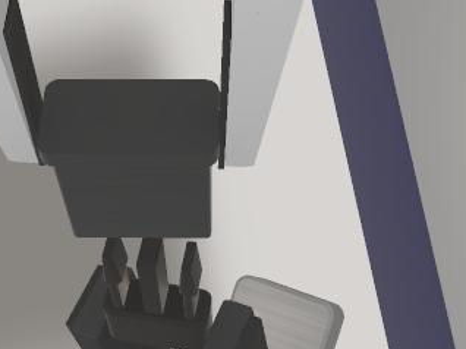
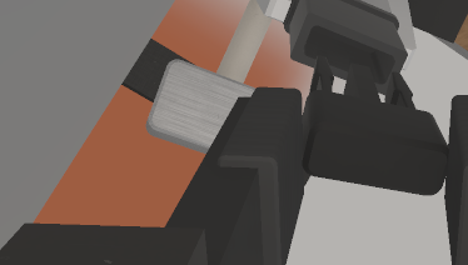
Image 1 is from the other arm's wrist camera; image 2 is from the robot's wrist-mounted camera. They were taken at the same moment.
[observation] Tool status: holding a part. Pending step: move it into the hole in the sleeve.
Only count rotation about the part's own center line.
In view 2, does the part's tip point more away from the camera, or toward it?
Away

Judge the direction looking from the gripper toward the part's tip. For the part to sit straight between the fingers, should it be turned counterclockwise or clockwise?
Counterclockwise

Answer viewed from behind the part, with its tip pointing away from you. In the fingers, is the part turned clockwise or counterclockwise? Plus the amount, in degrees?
Clockwise, 12.9°
